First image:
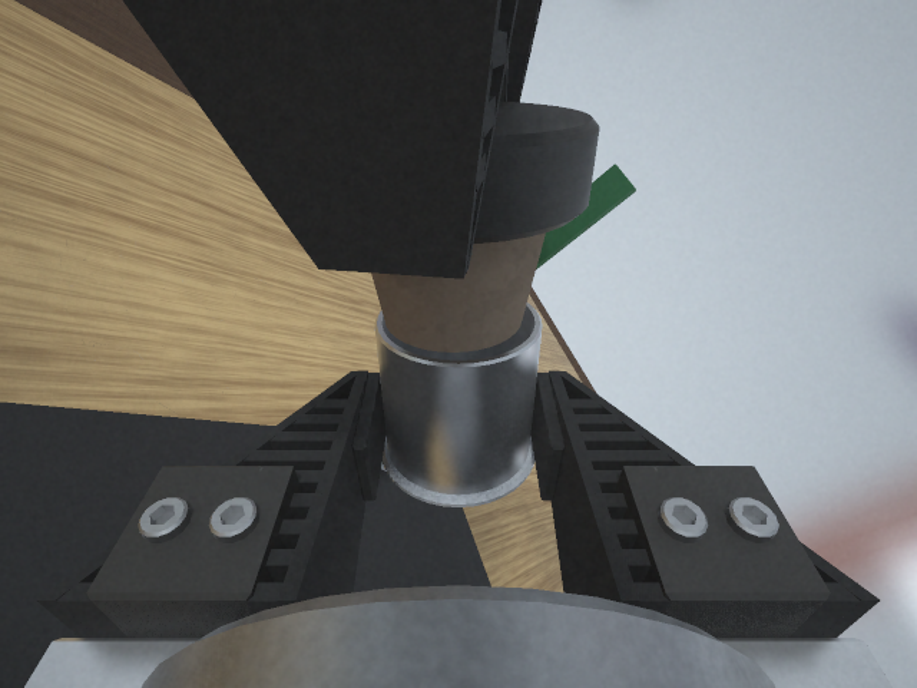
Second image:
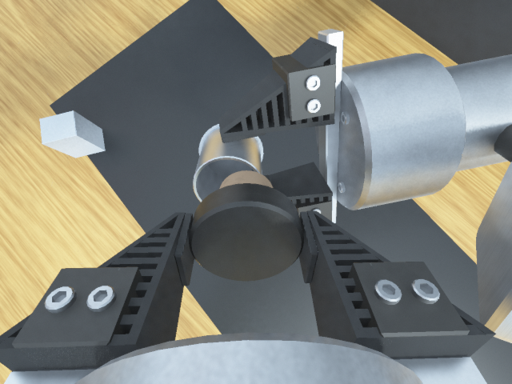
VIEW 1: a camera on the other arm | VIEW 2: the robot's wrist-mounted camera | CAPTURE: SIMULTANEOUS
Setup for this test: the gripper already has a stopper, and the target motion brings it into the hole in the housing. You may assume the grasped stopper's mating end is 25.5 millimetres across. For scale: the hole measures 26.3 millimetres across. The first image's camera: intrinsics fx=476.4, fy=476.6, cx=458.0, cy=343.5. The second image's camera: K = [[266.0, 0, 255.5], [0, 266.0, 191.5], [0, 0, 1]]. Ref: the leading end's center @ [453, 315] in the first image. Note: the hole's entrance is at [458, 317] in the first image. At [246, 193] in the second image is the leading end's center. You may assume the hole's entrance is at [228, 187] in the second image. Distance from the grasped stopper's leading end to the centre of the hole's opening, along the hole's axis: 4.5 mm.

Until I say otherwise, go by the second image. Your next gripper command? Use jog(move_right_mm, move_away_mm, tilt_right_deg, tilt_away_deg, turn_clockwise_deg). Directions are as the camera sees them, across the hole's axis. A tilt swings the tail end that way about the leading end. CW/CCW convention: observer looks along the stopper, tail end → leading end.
jog(-7.3, 0.8, 0, 0, 0)
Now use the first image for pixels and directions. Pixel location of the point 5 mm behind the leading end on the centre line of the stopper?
[453, 285]
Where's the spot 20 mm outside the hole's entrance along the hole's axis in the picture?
[458, 201]
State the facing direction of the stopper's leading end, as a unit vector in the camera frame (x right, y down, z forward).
[0.00, 0.85, 0.53]
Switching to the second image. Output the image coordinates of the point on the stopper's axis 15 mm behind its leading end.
[246, 219]
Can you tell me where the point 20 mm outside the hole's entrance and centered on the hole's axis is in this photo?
[225, 221]
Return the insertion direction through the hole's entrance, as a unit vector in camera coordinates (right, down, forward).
[-0.03, -0.60, 0.80]
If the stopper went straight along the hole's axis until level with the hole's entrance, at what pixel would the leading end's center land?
[246, 186]
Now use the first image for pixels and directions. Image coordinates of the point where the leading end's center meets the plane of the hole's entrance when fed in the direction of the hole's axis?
[453, 339]
